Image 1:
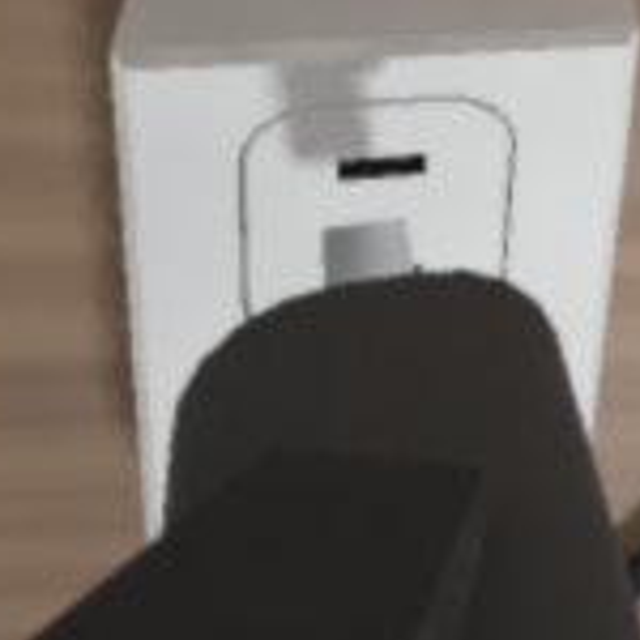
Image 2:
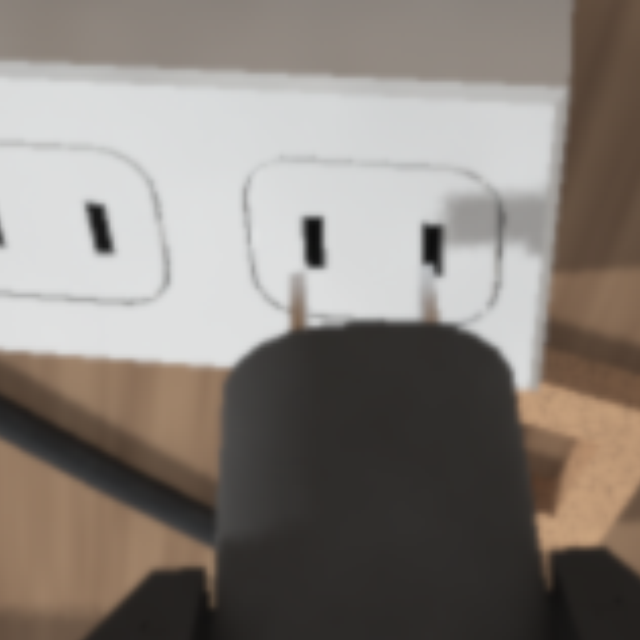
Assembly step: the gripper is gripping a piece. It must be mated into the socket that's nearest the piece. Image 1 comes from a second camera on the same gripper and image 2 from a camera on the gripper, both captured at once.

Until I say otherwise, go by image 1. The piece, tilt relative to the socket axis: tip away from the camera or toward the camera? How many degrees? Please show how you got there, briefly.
If it were straight, the piece would be seen about 46° from end-on
It's seen about 36° from end-on
Its tail end leans 46 - 36 = 10° toward the camera, so its tip points away from the camera
Answer: Away, 10°
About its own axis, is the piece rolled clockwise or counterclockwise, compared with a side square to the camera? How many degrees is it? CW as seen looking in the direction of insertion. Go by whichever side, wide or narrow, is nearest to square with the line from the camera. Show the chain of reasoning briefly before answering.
Across its tip, its midline runs from [321, 303] to [404, 289]
Square to the camera, that would run from [321, 305] to [404, 286]
So it's rolled about 4° clockwise
Answer: Clockwise, 4°
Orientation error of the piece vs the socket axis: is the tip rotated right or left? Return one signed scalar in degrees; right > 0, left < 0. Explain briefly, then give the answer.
Tip at [363, 296]
10 mm back along its center line: [371, 377]
If it were straight, that would be at [360, 397]
The difference has a component of 10.1 px right
At about 14.48 px/mm, that's 10.1 / 14.48 = 0.7 mm
Its tail end leans asin(0.7 / 10) = 4° that way, so its tip points left
Answer: -4
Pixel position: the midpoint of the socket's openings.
[380, 224]
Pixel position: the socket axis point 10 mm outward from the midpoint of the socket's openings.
[378, 313]
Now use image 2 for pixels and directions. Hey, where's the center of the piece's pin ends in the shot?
[362, 288]
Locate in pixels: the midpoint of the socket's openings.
[372, 246]
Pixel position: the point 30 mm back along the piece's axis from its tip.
[376, 540]
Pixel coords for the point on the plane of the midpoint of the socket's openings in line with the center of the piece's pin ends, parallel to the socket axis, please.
[373, 237]
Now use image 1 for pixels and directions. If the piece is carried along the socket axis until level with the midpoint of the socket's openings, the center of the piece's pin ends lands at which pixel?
[365, 225]
